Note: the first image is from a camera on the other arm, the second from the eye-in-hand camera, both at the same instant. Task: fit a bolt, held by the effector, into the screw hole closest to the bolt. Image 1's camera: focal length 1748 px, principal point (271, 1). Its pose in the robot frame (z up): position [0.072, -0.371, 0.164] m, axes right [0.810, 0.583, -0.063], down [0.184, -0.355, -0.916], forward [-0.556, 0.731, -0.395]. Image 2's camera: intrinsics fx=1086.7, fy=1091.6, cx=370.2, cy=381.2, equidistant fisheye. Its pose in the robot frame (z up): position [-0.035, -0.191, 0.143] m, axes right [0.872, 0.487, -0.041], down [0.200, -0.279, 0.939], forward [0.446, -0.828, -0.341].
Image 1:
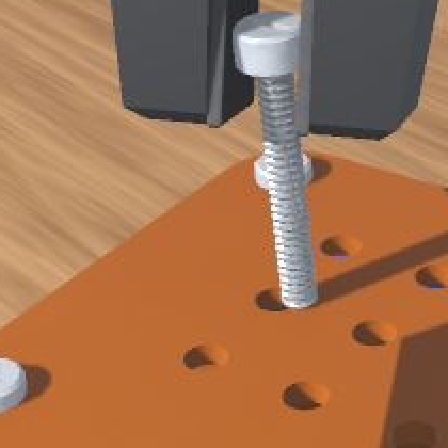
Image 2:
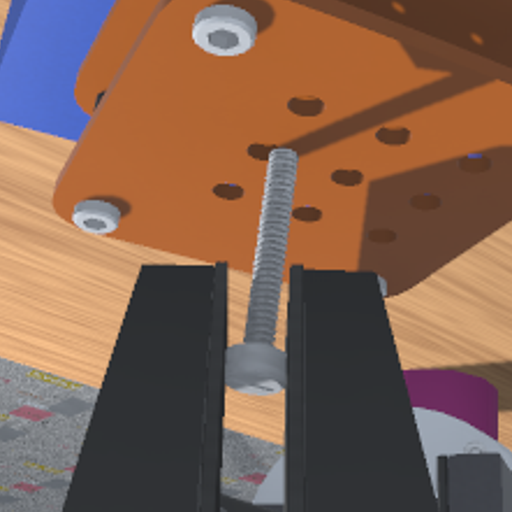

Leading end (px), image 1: (300, 299)
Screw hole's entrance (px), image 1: (276, 299)
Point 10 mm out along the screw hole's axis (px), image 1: (268, 190)
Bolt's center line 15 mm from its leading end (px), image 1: (281, 133)
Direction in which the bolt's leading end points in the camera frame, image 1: [0.10, 0.92, 0.39]
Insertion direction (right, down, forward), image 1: [0.06, 0.92, 0.40]
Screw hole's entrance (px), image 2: (264, 151)
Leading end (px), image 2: (284, 155)
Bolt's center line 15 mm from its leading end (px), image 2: (265, 292)
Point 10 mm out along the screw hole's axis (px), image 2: (255, 241)
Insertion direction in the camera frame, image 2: [0.04, -0.94, 0.34]
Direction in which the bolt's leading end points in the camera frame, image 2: [0.08, -0.94, 0.34]
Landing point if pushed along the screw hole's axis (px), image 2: (284, 153)
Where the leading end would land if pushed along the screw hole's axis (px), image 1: (300, 301)

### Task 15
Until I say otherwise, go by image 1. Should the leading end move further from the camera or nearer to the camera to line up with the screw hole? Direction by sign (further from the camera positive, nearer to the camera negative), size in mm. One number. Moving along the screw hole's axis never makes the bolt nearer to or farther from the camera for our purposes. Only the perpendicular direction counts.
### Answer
0.5

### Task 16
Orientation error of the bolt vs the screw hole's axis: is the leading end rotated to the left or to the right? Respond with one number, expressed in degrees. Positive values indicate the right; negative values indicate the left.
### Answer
2

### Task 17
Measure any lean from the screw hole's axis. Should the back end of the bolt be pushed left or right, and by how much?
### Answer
Right, 2°

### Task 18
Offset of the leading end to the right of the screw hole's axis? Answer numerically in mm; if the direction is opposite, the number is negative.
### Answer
1.9

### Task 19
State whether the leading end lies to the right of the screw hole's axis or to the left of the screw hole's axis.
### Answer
Right

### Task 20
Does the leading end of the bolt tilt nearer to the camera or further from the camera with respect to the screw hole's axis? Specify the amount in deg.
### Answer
Nearer, 1 degree
